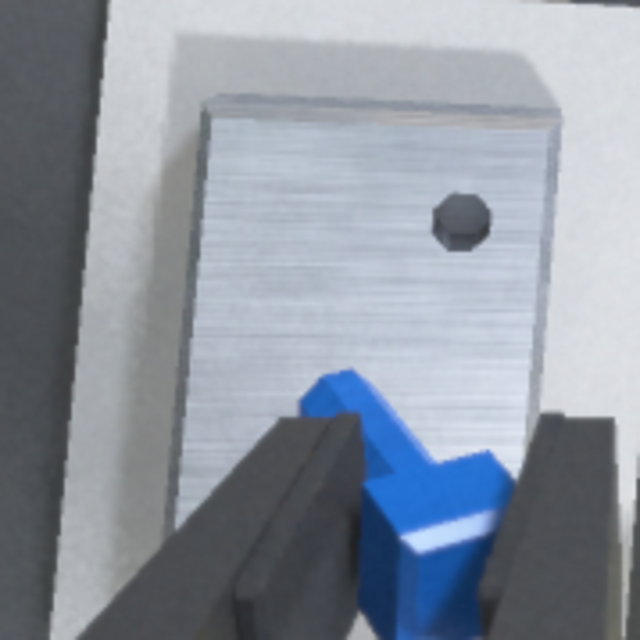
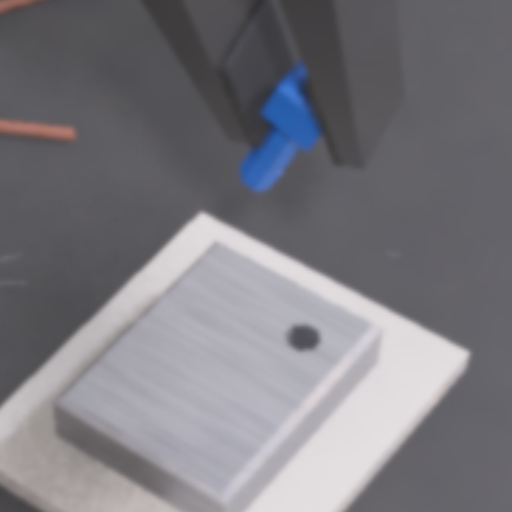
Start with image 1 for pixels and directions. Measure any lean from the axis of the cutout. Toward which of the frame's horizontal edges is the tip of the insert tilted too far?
Toward the top edge

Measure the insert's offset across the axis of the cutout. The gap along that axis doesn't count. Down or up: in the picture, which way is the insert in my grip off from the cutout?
down

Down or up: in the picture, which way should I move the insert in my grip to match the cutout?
up

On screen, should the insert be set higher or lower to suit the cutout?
higher

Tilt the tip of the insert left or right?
Right

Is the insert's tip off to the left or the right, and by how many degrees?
The left, 24°

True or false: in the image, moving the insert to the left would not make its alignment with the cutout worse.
False

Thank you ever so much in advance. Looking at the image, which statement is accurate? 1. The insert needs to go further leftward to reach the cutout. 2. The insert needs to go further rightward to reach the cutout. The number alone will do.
2
